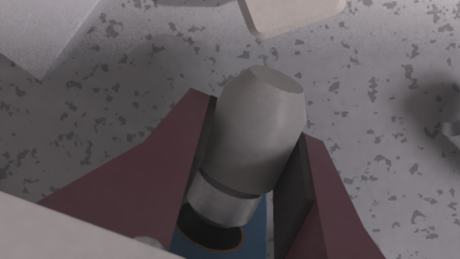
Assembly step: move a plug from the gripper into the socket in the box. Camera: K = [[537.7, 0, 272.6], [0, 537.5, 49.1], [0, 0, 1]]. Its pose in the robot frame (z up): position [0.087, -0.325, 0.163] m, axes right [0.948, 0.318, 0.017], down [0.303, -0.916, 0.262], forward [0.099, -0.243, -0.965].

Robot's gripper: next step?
It's lined up and straight, so guide it straight in.
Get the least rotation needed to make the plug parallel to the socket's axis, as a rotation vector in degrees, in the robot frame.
[0, 0, 0]
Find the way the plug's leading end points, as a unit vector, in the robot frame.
[-0.09, -1.00, 0.00]
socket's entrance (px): (208, 224)
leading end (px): (215, 211)
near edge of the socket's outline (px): (199, 244)
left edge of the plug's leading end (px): (193, 200)
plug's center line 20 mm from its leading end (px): (244, 148)
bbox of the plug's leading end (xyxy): [192, 195, 238, 227]
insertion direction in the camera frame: [-0.40, 0.88, 0.23]
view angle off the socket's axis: 57.5 degrees
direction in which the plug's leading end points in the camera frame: [-0.40, 0.88, 0.23]
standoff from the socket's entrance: 4.6 mm
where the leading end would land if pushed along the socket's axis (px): (208, 225)
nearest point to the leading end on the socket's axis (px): (215, 210)
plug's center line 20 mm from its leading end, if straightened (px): (244, 148)
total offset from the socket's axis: 0.0 mm
